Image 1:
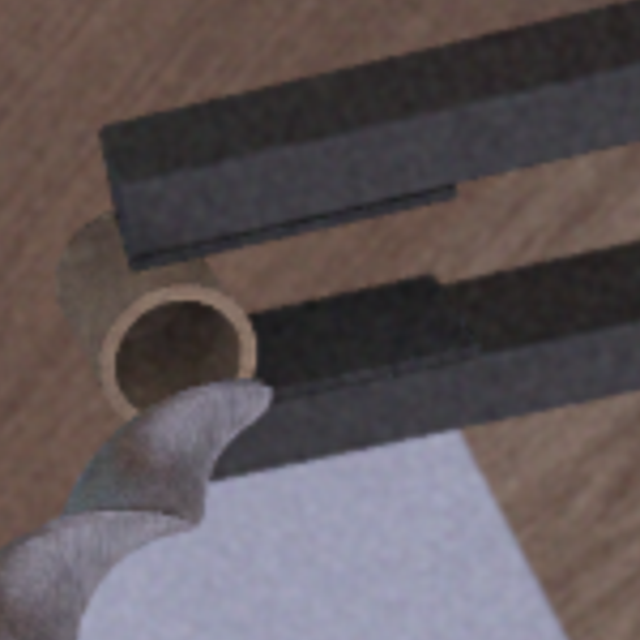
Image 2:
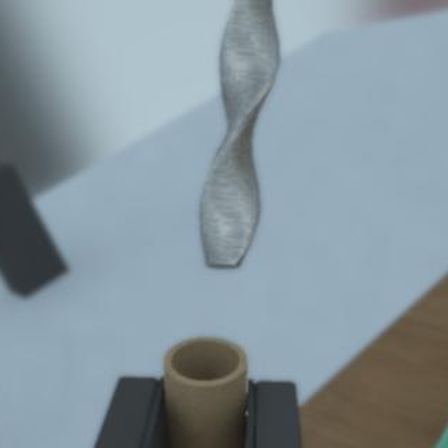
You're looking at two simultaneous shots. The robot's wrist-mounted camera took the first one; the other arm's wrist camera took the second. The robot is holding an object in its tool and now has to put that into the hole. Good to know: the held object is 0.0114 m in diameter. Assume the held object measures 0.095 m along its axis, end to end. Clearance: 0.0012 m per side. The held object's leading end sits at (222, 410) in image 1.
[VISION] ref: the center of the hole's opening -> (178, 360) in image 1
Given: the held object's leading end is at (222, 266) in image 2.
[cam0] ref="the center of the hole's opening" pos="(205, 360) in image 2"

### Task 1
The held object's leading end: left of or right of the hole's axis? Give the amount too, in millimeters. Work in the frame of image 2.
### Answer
4 mm right
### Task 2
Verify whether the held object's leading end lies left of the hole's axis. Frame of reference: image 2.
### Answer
no
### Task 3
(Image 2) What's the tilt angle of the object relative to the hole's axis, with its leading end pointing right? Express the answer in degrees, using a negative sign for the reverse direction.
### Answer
-8
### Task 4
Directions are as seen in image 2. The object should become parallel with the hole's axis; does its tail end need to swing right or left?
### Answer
left
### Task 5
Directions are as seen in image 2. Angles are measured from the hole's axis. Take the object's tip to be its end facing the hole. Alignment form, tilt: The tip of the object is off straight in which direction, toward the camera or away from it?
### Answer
The tip is off straight by 35° toward the camera.
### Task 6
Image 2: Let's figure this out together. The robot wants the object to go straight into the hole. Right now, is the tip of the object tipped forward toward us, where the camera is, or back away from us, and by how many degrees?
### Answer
Forward toward us, 35 degrees.
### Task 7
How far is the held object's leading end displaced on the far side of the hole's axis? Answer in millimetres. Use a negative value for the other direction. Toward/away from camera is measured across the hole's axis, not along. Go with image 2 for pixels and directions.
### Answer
0
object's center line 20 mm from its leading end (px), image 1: (140, 495)
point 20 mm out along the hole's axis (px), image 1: (226, 437)
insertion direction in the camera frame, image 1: [-0.10, -0.41, 0.91]
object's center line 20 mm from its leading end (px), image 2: (236, 158)
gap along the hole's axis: 21 mm
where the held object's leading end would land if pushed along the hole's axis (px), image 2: (223, 360)
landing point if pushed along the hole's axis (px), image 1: (171, 331)
